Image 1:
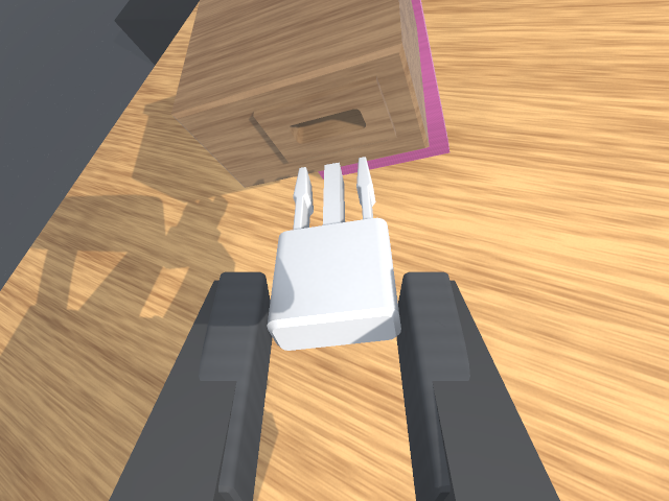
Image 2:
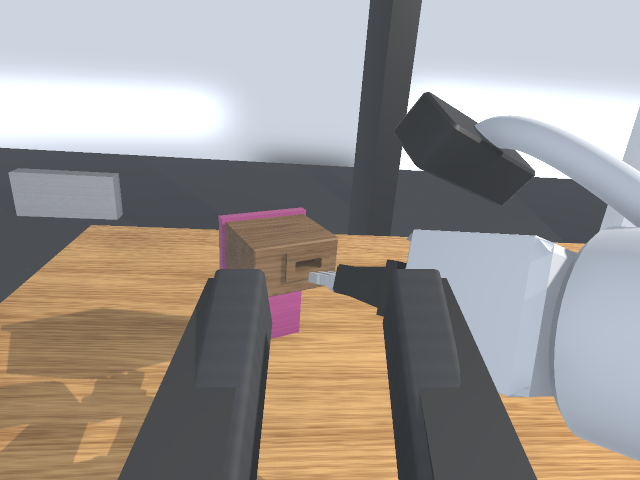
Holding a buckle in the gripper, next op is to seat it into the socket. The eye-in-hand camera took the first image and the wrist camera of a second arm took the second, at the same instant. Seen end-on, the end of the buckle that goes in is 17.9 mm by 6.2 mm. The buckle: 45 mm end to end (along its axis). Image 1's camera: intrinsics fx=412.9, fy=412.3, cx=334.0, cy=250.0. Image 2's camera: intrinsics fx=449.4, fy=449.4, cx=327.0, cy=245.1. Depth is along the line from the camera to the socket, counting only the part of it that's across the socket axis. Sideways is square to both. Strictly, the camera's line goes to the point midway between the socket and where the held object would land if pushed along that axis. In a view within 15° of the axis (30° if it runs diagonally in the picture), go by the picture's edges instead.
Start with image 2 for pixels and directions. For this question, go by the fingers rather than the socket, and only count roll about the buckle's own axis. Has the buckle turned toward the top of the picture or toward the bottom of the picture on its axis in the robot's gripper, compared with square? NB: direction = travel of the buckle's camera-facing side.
down
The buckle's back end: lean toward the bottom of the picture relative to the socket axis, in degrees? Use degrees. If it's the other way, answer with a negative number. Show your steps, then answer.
Tip at [319, 276]
10 mm back along its center line: [329, 278]
If it were straight, that would be at [327, 283]
The difference has a component of 4.9 px toward the top of the picture
At about 1.67 px/mm, that's 4.9 / 1.67 = 2.9 mm
Its back end leans asin(2.9 / 10) = 17° that way, so its tip points toward the bottom of the picture
Answer: -17
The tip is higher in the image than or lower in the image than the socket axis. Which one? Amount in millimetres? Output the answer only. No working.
lower, 1.2 mm
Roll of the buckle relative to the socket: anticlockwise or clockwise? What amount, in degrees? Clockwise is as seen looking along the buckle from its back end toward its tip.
clockwise, 9°
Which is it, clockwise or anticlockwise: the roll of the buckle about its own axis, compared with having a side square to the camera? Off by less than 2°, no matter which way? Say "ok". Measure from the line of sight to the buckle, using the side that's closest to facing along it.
anticlockwise
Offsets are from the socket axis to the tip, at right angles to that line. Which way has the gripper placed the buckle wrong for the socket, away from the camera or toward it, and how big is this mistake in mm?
Away from the camera, 2.8 mm.
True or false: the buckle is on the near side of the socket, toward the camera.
False
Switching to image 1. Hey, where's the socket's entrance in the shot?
[327, 127]
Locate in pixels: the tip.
[334, 173]
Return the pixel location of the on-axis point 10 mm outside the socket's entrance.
[325, 159]
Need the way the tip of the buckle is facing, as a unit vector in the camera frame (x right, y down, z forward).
[0.00, -0.72, 0.69]
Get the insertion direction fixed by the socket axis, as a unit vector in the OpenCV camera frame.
[0.02, -0.90, 0.43]
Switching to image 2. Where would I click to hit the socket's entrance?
[308, 264]
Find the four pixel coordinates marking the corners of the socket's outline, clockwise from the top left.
[295, 261], [321, 257], [321, 267], [295, 272]
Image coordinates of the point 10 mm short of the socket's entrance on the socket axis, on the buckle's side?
[316, 271]
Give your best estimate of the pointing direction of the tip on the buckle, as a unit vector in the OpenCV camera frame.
[-0.60, -0.07, 0.79]
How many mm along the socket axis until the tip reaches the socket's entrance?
12.4 mm
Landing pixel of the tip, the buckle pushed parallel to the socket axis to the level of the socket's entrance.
[310, 268]
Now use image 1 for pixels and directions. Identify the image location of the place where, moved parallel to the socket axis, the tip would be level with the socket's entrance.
[335, 133]
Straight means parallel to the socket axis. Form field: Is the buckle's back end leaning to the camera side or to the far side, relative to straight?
The back end leans 18° to the camera side.
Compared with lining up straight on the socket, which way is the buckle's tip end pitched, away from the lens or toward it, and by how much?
Away from the lens, 18°
